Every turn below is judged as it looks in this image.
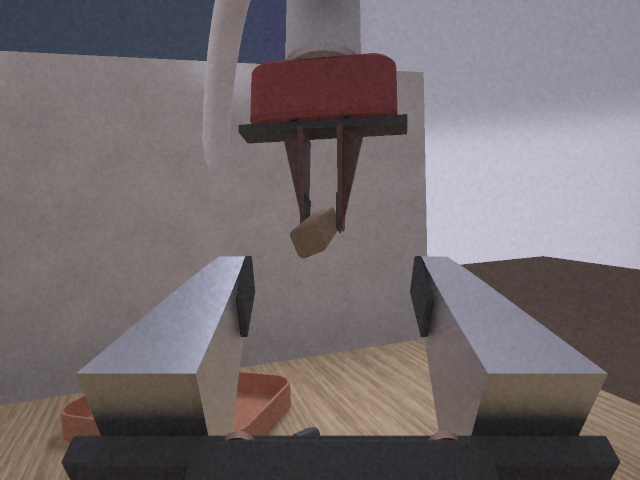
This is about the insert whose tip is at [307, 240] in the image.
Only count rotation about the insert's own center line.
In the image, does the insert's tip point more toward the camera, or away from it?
Toward
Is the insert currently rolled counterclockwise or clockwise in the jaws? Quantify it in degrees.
Counterclockwise, 20°
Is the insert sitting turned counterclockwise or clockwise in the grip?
Counterclockwise
